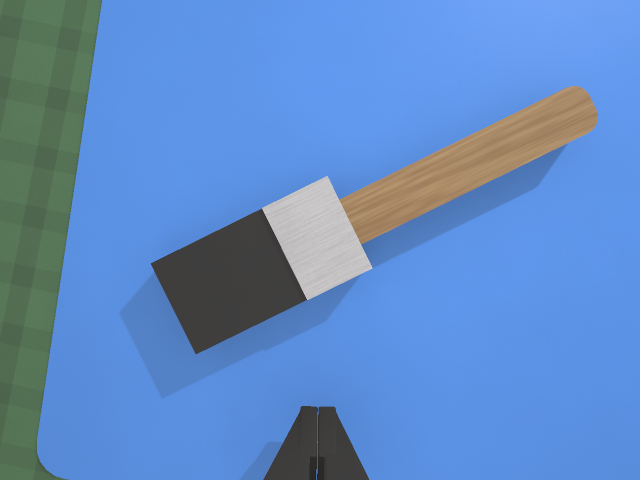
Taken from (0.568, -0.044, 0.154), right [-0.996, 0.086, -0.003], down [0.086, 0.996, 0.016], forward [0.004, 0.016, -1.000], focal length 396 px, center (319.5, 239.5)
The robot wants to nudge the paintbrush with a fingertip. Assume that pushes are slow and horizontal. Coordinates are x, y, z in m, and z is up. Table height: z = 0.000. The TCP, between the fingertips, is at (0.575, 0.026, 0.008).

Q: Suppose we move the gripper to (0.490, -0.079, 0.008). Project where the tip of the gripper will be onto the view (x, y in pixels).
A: (524, 120)

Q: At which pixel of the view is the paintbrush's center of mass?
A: (349, 222)

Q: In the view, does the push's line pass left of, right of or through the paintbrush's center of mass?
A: Right of it

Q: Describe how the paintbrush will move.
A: It slides, and turns counterclockwise by about 10° (seen from above).

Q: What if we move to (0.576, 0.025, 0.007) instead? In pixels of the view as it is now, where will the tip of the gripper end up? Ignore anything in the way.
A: (315, 420)

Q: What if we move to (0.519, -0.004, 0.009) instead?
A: (462, 330)
